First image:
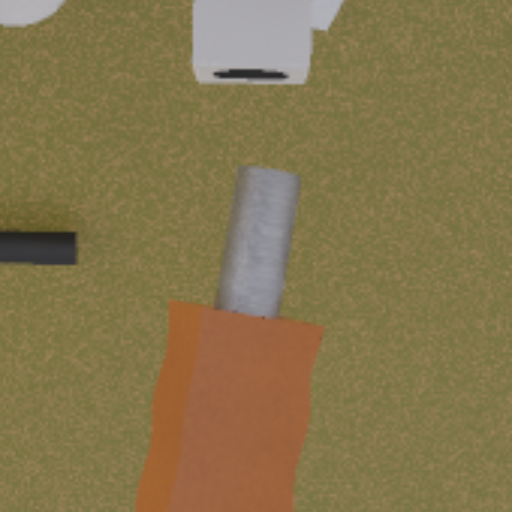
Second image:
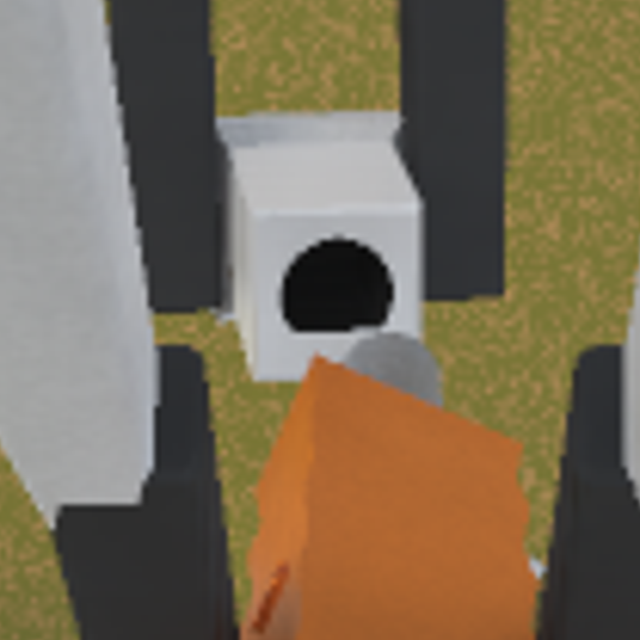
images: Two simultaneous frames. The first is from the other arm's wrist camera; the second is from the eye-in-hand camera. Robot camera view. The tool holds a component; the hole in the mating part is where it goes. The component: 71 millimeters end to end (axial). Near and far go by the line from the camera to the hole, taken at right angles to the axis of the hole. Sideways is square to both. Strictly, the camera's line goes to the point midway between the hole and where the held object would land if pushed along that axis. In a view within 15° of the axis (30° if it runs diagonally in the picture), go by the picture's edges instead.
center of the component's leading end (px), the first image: [270, 171]
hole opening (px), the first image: [250, 75]
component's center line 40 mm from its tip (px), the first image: [215, 495]
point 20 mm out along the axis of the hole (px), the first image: [246, 240]
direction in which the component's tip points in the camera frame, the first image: [0.17, -0.99, 0.05]
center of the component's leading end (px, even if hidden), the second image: [388, 381]
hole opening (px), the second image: [336, 296]
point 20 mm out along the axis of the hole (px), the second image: [369, 383]
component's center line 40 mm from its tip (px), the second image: [387, 599]
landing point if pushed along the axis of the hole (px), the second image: [369, 332]
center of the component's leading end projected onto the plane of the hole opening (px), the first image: [272, 79]
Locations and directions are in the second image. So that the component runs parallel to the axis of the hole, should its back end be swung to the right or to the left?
right
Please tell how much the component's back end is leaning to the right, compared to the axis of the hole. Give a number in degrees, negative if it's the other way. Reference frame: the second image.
-8
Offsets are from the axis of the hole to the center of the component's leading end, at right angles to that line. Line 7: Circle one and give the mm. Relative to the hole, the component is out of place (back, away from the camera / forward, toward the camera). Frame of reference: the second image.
Back, away from the camera, 4 mm
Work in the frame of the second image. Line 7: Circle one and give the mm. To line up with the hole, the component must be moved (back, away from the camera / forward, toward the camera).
Forward, toward the camera, 4 mm
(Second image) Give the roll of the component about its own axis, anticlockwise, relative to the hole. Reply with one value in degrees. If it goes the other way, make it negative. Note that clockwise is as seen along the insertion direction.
-24
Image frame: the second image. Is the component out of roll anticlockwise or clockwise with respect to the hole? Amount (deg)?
clockwise, 24°
